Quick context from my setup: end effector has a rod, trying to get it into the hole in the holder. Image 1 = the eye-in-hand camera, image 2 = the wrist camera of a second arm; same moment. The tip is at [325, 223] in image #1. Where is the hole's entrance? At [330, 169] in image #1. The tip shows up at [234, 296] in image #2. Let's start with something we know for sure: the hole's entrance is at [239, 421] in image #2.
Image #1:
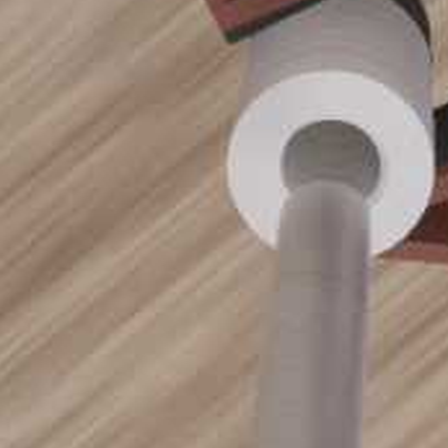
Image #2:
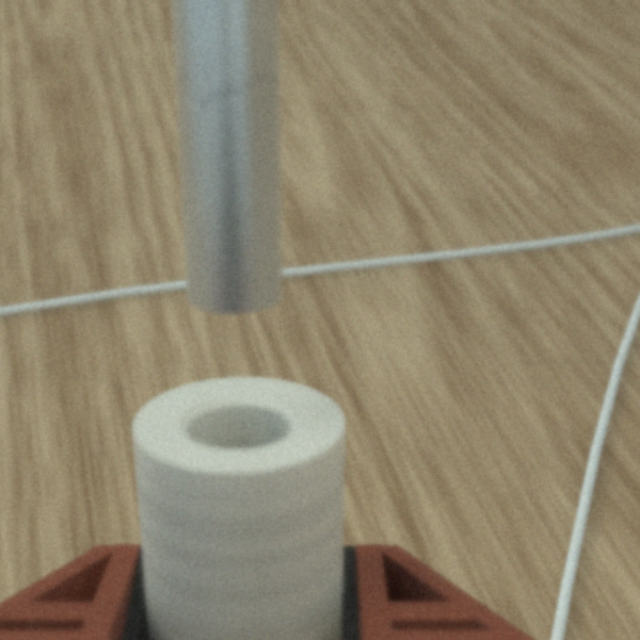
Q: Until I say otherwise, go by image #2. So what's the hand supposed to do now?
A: It's lined up and straight, so push it straight in.
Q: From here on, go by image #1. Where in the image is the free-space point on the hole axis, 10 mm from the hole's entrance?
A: [326, 221]
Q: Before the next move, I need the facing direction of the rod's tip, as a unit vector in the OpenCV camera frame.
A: [0.00, -0.49, 0.87]
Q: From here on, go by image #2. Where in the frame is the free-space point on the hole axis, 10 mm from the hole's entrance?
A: [235, 301]
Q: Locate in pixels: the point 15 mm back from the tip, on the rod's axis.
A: [228, 90]
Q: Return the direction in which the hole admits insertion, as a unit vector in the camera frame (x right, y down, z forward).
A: [0.00, 0.89, 0.46]
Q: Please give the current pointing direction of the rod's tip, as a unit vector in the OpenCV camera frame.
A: [0.00, 0.89, 0.46]
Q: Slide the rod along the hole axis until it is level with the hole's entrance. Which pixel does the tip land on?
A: [239, 421]
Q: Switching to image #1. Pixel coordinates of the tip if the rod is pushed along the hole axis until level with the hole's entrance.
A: [330, 169]
